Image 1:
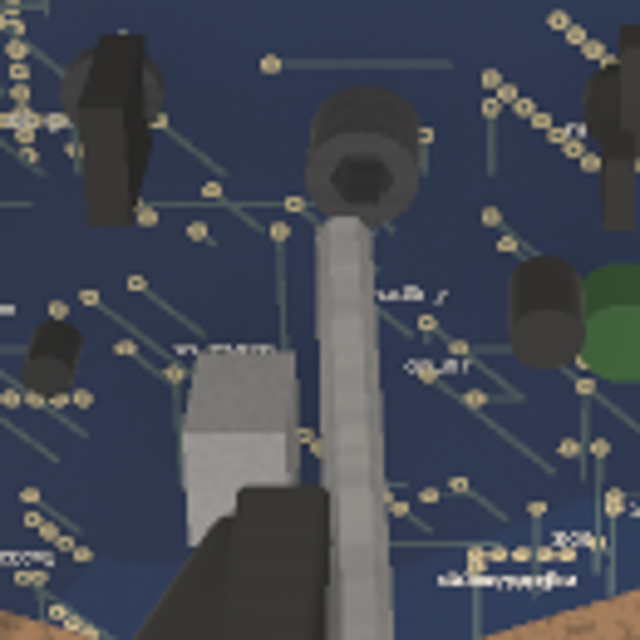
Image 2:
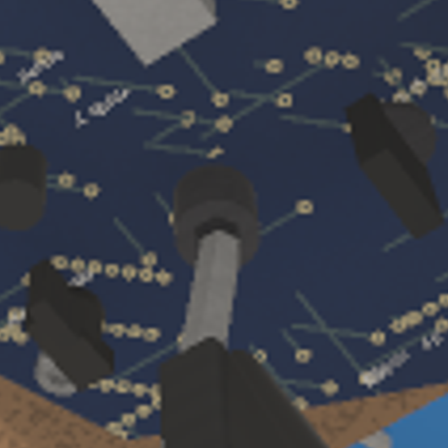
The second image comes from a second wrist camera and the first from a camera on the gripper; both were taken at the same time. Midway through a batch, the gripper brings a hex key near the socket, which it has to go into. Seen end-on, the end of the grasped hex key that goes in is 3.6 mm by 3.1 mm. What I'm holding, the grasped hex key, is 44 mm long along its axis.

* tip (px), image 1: [343, 231]
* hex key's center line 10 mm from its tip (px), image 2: [208, 318]

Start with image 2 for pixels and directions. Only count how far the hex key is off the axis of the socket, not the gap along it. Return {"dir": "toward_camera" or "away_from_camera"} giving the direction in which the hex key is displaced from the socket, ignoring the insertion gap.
{"dir": "toward_camera"}

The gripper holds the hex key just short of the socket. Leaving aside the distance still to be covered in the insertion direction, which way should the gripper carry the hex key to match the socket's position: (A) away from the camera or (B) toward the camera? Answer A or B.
A

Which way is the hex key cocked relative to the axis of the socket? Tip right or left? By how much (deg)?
right, 9.1°

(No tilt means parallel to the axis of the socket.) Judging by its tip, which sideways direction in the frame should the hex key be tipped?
Left
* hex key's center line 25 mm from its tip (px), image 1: [357, 576]
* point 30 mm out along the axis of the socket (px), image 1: [328, 527]
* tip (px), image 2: [220, 247]
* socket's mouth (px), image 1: [362, 179]

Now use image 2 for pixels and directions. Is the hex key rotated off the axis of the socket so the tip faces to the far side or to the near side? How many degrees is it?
far side, 5.2°
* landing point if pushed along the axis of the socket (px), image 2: [218, 220]
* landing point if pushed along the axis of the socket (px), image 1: [347, 196]
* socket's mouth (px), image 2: [217, 236]
